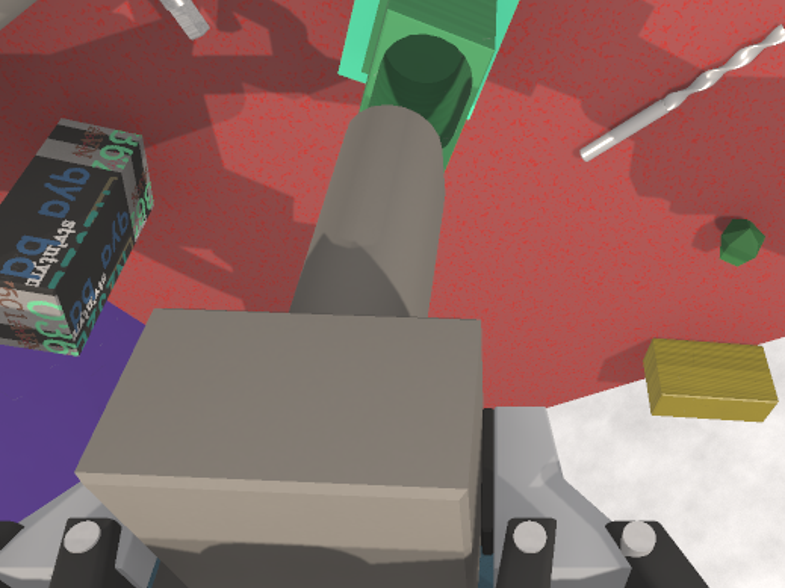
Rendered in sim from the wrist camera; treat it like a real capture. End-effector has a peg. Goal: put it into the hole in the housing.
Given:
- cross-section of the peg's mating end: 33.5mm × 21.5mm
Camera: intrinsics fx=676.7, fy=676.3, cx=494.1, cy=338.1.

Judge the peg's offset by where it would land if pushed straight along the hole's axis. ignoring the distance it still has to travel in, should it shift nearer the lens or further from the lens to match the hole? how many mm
nearer the lens, 6 mm
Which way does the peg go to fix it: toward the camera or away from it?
Toward the camera, 6 mm.
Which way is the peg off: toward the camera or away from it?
Away from the camera, 6 mm.
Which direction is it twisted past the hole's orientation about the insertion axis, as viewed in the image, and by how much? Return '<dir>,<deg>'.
counterclockwise,22
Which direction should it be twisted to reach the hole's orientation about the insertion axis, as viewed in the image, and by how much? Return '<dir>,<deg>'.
clockwise,22
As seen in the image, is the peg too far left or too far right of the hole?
Too far left
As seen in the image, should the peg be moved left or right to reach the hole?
Right
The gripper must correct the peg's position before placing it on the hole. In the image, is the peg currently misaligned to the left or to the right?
To the left
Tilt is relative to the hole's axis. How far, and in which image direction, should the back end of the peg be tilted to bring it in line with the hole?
2° to the right
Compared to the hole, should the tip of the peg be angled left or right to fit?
Left.
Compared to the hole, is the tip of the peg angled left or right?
Right.
